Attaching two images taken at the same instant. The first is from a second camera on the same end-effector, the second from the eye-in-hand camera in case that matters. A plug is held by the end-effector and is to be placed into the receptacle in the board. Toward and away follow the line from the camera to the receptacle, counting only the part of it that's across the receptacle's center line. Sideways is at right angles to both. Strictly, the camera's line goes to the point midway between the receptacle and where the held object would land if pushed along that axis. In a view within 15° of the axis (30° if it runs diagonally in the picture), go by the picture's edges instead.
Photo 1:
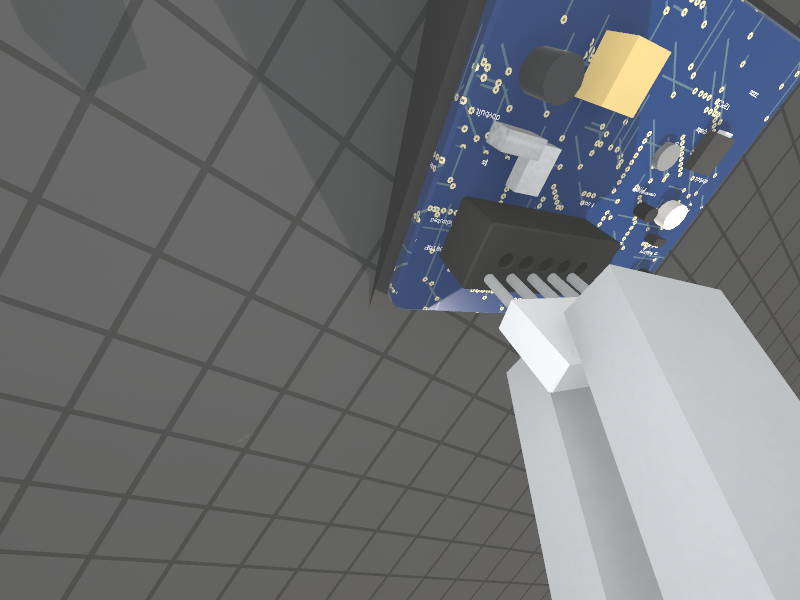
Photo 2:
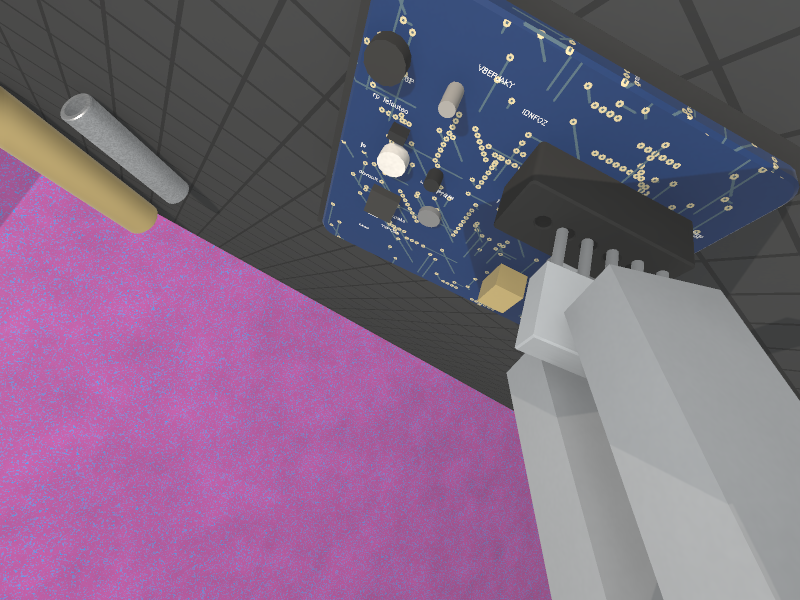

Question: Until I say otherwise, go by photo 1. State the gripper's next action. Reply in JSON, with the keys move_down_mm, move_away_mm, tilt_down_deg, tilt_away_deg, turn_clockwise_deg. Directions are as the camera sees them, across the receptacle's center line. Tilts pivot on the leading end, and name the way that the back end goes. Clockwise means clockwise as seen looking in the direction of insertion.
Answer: {"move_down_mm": -3.6, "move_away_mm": 2.0, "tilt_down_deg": 1, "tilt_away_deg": 0, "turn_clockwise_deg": 6}
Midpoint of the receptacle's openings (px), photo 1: (546, 265)
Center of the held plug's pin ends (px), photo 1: (531, 277)
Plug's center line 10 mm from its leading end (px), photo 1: (563, 308)
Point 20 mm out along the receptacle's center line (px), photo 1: (618, 332)
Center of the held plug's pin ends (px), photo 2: (612, 252)
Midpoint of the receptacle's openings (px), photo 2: (588, 246)
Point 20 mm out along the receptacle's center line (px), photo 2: (578, 335)
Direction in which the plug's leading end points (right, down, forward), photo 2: [0.33, -0.81, 0.48]
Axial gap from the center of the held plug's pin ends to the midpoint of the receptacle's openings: 1 mm
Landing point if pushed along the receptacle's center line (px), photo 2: (613, 248)
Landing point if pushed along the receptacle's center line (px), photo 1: (528, 274)
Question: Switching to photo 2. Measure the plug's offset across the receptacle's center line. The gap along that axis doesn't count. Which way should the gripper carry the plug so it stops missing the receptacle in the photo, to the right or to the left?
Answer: It should carry it to the left.
